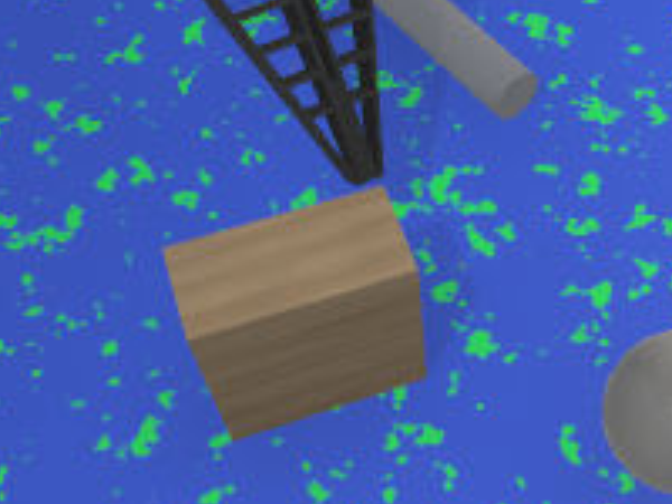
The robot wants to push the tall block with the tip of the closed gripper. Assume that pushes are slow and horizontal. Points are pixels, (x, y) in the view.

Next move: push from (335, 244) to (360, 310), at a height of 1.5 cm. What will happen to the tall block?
It slides, and turns clockwise by about 20° (seen from above).

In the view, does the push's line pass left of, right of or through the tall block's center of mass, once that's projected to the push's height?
Right of it

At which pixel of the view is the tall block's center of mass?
(305, 318)

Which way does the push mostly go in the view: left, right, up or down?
down
